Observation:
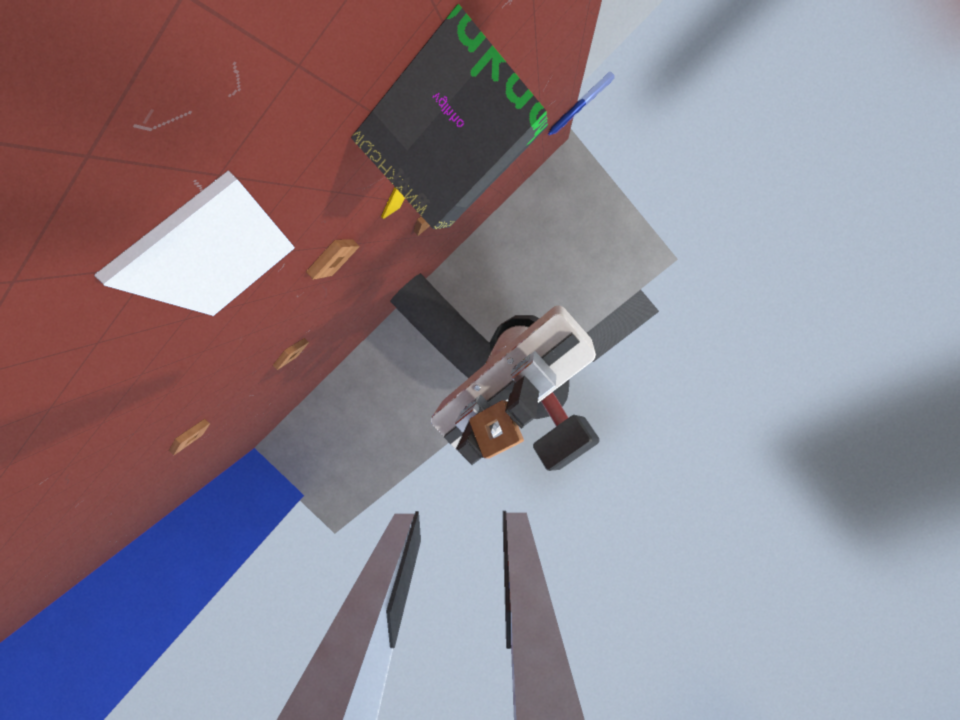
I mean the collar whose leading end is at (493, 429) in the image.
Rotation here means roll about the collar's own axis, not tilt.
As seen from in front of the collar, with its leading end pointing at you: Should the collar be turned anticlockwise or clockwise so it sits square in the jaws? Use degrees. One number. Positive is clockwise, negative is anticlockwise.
-9
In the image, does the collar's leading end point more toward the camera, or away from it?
Toward
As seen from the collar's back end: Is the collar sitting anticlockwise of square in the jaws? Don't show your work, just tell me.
Yes
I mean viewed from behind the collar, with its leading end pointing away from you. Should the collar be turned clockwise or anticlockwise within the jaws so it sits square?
Clockwise
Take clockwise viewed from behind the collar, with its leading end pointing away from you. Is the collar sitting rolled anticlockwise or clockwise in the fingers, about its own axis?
Anticlockwise
